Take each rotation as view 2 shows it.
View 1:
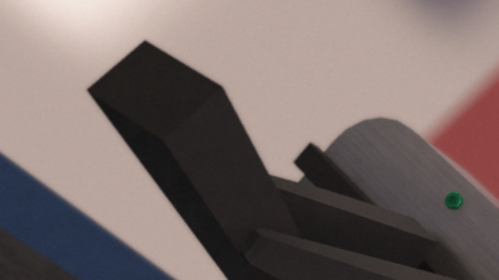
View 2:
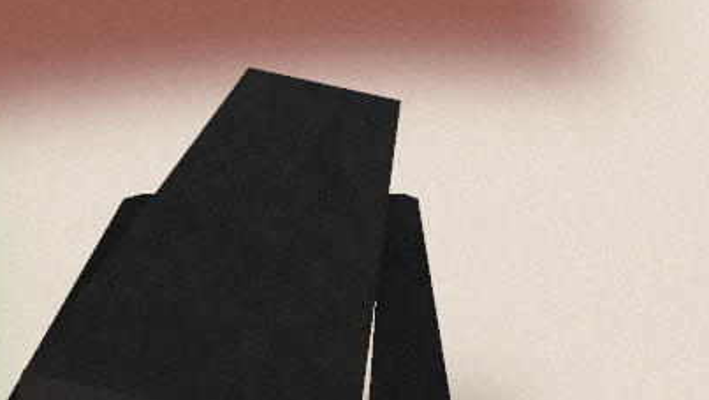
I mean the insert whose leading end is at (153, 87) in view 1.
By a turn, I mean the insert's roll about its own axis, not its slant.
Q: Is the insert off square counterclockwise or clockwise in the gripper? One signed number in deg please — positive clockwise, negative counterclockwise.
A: 12.7
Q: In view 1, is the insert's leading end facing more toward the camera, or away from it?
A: toward
